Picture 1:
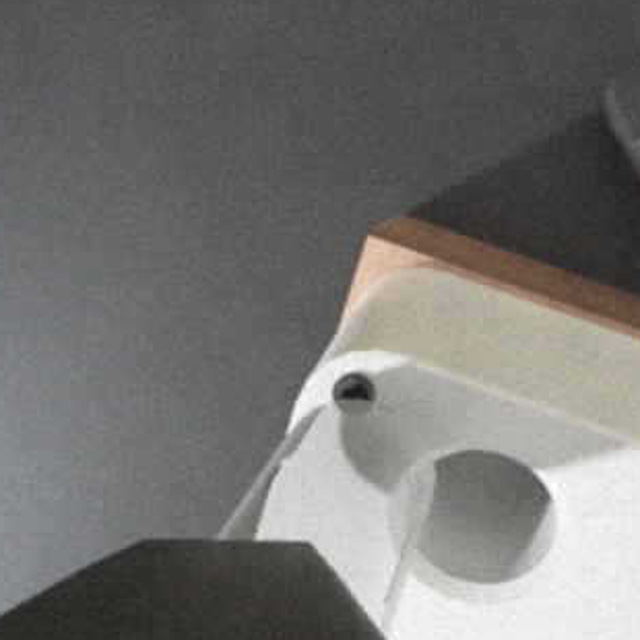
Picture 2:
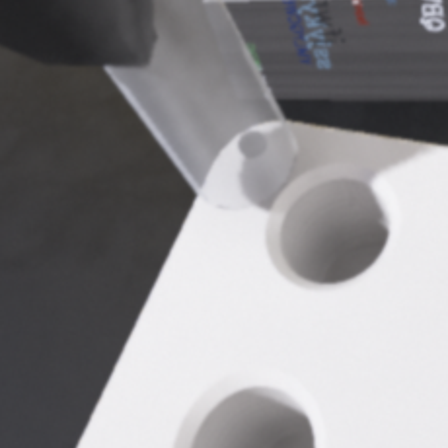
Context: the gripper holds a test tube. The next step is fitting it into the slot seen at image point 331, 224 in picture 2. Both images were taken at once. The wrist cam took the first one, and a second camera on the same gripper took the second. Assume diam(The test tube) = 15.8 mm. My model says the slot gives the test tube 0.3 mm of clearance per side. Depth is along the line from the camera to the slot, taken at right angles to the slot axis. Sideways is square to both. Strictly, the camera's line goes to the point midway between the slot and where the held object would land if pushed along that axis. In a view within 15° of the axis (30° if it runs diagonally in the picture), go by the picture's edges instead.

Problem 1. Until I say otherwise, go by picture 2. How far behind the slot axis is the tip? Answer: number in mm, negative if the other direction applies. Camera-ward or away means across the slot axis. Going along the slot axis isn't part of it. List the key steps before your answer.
Picture 2: tip at (246, 165), slot at (331, 224)
Picture 1: tip at (359, 468), slot at (478, 526)
Let g be the gap along the axis, d the offset away from picture 2's camera, and s the offset to the right in picture 2
s ≈ -5.7 mm
In picture 2 it looks 13.5 mm out along the axis: 0.52 g + 0.85 d + 0.04 s = 13.5
In picture 1 it looks -3.3 mm out along the axis: 0.51 g - 0.67 d - 0.54 s = -3.3
Solving: g = 4.8 mm, d = 13.2 mm
Final answer: 13.2
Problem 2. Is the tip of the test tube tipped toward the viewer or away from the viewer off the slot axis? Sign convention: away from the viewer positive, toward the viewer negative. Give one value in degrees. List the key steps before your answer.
If it were straight, the test tube would be seen about 38° from end-on
It's seen about 40° from end-on
Its rear end leans 40 - 38 = 2° away from the viewer, so its tip points toward the viewer
Final answer: -2
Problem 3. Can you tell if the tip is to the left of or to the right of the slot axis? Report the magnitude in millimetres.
Left, 5.7 mm
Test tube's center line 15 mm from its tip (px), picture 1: (324, 539)
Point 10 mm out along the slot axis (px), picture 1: (468, 578)
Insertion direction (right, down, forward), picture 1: [0.22, -0.37, 0.90]
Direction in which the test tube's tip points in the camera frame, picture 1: [0.22, -0.33, 0.92]
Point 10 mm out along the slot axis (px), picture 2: (311, 189)
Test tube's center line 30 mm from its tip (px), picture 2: (160, 26)
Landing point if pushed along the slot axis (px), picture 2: (257, 181)
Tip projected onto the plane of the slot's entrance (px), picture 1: (367, 448)
